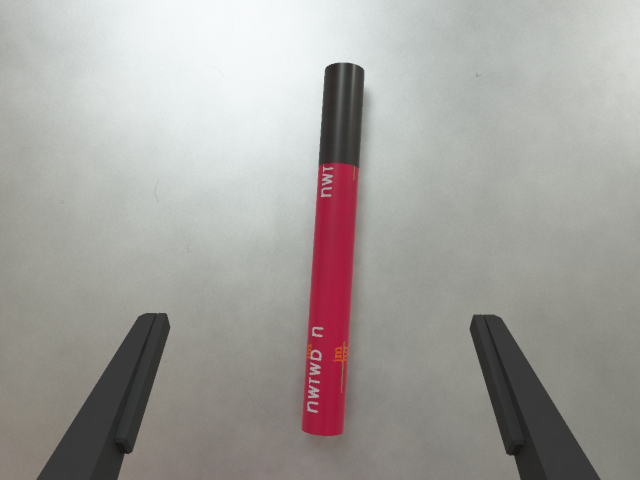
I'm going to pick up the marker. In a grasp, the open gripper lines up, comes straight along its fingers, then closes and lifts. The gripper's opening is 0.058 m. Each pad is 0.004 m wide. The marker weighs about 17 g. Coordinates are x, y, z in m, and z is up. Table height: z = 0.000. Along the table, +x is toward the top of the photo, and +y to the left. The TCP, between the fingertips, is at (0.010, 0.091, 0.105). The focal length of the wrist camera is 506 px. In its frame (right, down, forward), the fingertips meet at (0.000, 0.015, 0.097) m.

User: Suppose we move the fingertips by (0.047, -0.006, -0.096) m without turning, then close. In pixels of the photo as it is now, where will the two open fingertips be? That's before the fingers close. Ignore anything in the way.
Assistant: (261, 184) and (409, 185)

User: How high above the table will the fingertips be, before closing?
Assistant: 0.010 m

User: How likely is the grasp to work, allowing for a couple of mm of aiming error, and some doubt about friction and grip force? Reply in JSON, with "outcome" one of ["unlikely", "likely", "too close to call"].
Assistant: {"outcome": "too close to call"}

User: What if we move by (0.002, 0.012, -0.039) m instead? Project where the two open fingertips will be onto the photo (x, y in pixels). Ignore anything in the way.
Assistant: (167, 305) and (382, 306)

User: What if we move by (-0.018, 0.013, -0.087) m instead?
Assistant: (201, 357) and (363, 358)

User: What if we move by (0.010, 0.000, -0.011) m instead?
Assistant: (185, 267) and (453, 268)
